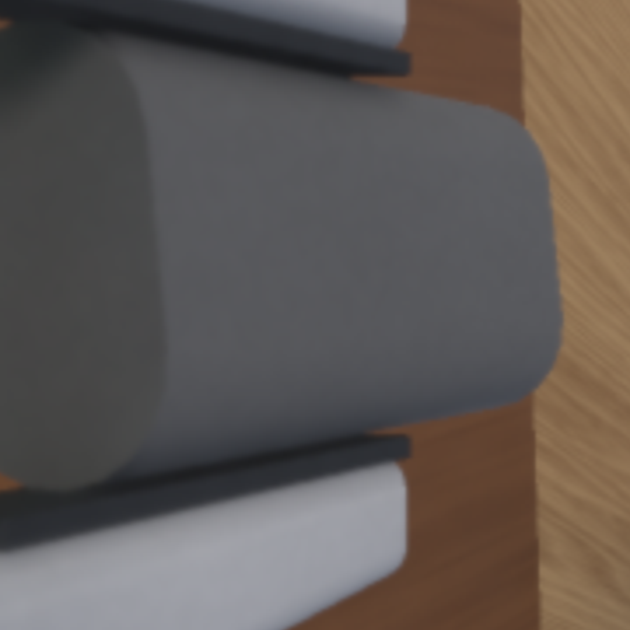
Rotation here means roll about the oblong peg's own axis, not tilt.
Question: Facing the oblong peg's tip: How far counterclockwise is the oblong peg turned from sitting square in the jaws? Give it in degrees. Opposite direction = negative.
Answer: -6
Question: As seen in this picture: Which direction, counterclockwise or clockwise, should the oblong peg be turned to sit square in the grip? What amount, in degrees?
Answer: clockwise, 6°
